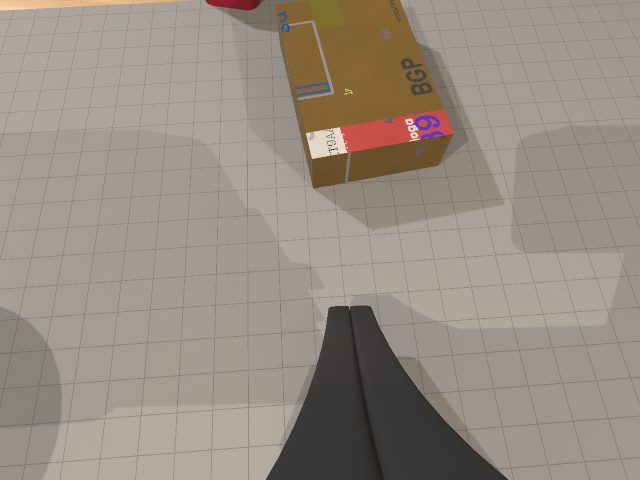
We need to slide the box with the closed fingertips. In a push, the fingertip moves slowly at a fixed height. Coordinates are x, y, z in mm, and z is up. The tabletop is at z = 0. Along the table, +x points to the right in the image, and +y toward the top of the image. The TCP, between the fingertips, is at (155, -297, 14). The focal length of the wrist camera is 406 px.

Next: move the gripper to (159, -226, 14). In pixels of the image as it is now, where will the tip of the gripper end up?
(355, 135)

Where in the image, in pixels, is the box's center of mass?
(355, 83)

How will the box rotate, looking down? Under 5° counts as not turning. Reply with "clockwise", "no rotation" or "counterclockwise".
no rotation

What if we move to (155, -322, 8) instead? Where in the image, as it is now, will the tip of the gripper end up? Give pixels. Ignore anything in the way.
(350, 395)

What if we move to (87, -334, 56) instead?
(27, 453)

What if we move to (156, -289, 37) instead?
(360, 267)

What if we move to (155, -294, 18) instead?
(350, 302)
